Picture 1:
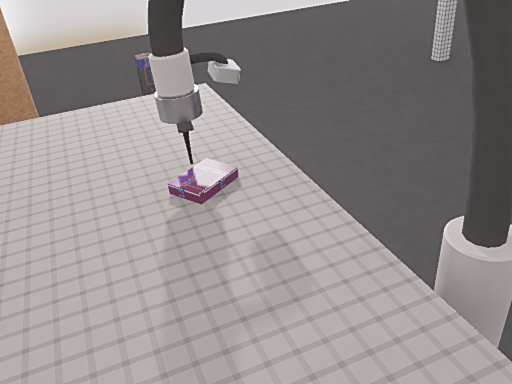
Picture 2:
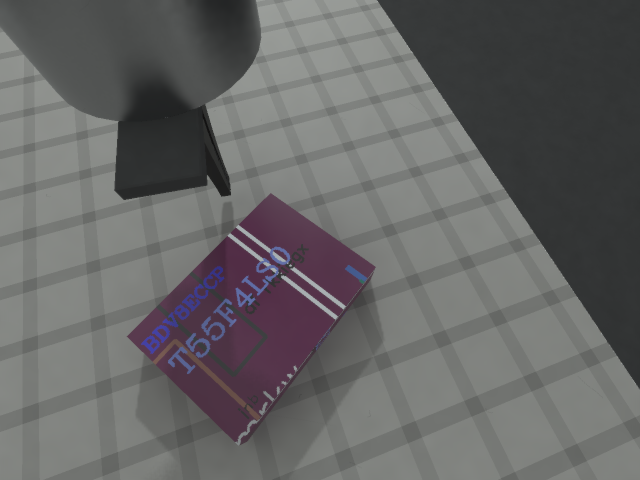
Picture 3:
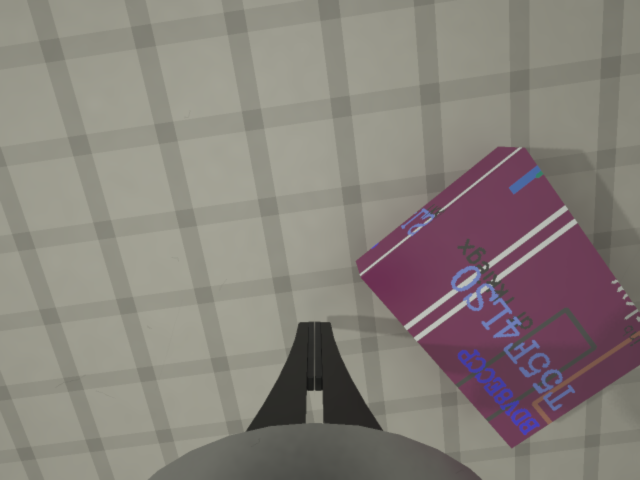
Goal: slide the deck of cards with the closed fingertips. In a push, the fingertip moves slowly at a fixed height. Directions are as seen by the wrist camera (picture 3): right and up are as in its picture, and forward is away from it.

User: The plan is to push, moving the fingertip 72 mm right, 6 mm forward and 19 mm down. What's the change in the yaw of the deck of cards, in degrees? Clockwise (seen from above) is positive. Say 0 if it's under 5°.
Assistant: -21
